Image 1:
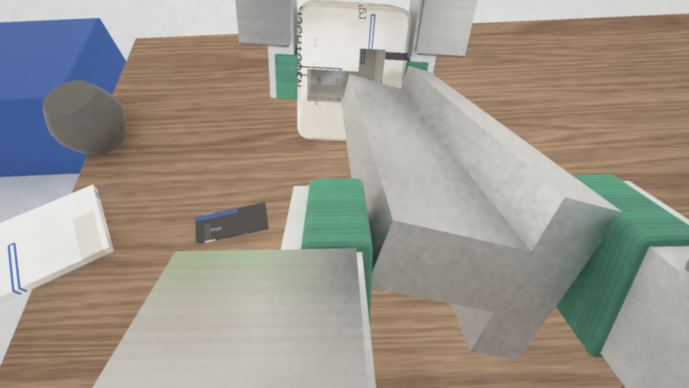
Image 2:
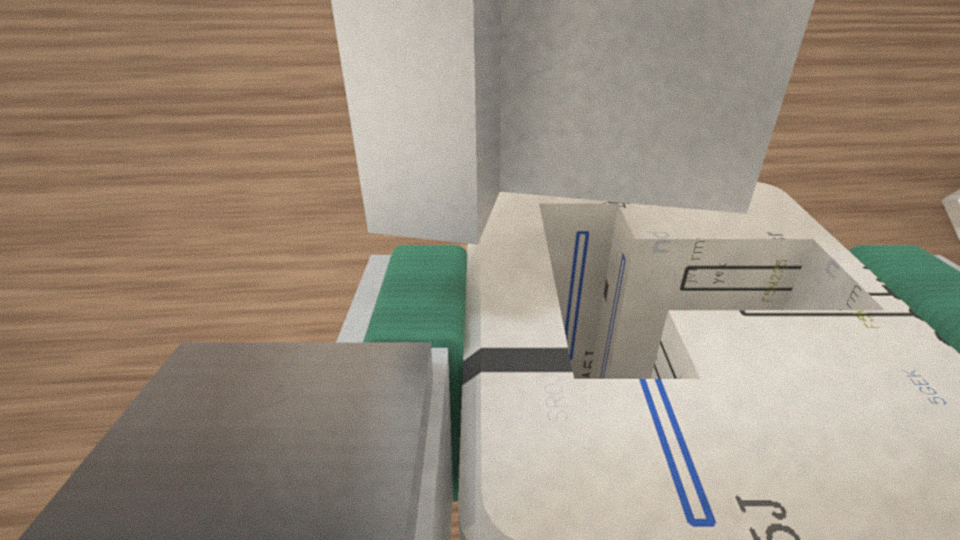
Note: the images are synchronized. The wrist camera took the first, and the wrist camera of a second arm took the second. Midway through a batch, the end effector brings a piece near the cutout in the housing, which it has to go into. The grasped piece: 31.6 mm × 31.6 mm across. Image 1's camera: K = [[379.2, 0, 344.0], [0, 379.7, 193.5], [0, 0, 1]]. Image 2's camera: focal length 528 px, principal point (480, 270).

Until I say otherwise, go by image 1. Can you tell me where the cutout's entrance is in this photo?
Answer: (344, 87)
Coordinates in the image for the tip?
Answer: (381, 99)
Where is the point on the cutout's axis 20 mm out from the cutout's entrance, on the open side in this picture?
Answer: (345, 98)
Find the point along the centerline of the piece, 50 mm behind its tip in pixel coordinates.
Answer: (402, 138)
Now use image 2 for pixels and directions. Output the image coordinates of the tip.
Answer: (571, 169)
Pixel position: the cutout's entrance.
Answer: (699, 271)
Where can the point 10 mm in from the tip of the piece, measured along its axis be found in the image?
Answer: (580, 69)
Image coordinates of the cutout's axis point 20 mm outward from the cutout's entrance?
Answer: (750, 91)
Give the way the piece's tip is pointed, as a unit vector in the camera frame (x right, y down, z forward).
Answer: [0.01, 0.81, 0.58]
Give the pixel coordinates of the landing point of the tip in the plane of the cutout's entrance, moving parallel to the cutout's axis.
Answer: (561, 263)
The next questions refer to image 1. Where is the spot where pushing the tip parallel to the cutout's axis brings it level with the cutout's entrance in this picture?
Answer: (378, 92)
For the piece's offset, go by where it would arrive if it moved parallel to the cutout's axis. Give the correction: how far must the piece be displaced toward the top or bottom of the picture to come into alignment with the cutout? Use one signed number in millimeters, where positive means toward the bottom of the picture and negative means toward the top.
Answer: -2.5 mm
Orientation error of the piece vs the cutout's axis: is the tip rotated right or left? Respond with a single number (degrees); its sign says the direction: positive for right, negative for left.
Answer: -1
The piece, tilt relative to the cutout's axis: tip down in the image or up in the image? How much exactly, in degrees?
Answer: down, 1 degree
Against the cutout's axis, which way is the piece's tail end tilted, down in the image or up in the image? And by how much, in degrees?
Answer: up, 1 degree
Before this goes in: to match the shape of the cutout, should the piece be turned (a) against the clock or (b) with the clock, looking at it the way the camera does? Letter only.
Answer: a
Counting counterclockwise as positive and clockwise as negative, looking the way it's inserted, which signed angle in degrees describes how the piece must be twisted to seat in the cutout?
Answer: 13°
